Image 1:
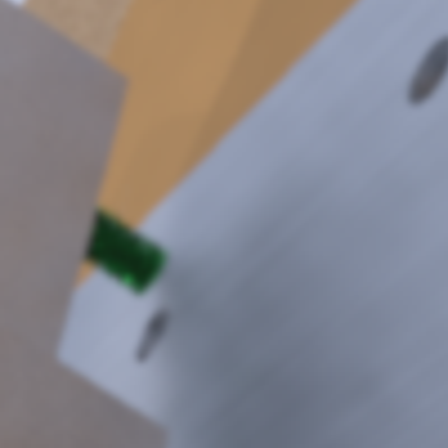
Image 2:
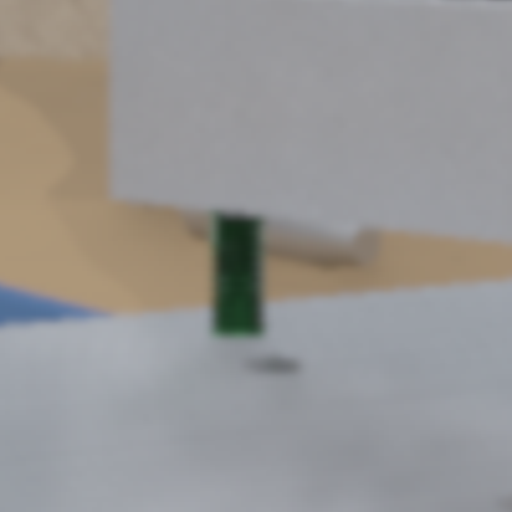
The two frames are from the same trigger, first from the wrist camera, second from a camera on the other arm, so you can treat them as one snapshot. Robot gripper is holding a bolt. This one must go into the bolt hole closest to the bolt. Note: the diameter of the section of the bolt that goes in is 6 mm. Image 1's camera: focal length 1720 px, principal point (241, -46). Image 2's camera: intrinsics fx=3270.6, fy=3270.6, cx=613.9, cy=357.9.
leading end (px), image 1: (153, 273)
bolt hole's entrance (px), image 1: (153, 332)
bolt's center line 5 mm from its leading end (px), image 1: (114, 248)
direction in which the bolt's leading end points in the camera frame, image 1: [0.81, 0.57, 0.17]
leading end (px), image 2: (237, 334)
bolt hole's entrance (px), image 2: (272, 365)
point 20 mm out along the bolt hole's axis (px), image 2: (278, 163)
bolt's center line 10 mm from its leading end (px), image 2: (238, 233)
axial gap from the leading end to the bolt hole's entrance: 1 mm
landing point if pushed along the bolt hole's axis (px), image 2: (237, 348)
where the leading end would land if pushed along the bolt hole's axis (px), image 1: (165, 280)
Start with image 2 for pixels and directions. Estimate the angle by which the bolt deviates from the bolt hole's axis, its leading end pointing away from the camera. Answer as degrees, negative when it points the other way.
-6
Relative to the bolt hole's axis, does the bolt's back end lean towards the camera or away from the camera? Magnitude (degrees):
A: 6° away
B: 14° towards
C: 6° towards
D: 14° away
A
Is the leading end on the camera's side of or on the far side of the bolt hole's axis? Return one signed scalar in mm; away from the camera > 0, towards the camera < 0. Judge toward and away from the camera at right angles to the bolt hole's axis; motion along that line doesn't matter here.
+6
